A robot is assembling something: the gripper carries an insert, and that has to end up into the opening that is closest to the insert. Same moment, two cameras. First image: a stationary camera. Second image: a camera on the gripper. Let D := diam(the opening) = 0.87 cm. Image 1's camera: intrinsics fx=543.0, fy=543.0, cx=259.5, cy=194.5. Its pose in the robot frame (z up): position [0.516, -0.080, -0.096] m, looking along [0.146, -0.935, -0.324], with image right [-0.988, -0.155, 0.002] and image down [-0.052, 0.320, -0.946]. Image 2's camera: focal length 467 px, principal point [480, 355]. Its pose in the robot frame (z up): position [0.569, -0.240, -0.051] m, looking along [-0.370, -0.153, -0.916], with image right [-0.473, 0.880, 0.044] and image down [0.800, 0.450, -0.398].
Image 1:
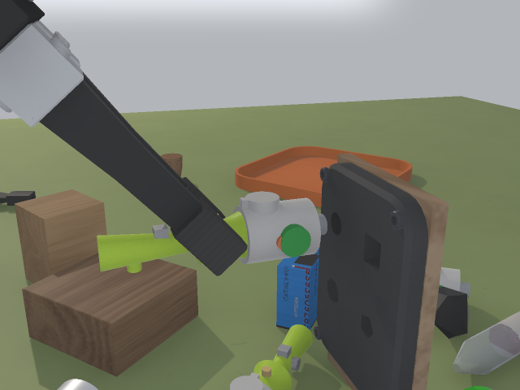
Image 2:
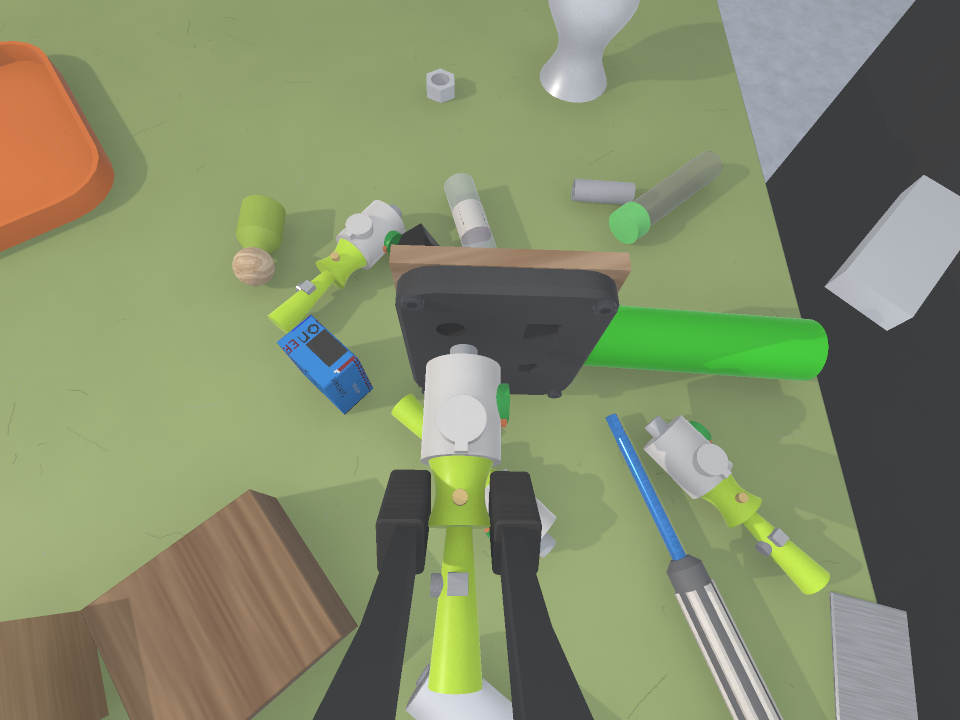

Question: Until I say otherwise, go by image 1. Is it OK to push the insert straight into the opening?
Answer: Not yet. Move the insert 0.6 mm toward the bottom of the picture and 4.4 mm to the far side. Then guide it straight in.
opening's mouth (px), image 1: [336, 223]
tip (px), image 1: [323, 224]
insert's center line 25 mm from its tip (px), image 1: [258, 232]
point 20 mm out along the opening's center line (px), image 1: [286, 230]
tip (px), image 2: [463, 349]
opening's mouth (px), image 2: [451, 329]
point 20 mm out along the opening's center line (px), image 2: [448, 395]
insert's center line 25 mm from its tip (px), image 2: [461, 437]
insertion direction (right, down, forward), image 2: [0.01, -0.92, 0.40]
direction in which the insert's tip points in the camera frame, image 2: [0.01, -0.92, 0.40]
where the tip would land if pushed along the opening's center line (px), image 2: [464, 326]
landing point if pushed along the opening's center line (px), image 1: [340, 221]

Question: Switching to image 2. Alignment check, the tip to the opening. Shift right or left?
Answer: left

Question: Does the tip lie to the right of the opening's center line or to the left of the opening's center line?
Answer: right
